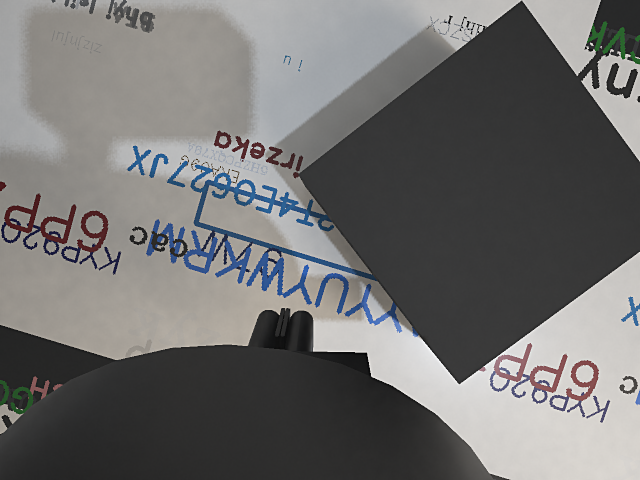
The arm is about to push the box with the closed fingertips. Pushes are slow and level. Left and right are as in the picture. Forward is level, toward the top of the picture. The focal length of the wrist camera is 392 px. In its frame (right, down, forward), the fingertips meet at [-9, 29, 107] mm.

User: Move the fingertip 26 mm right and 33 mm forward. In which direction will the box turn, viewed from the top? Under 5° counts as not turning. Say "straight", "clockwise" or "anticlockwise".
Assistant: clockwise
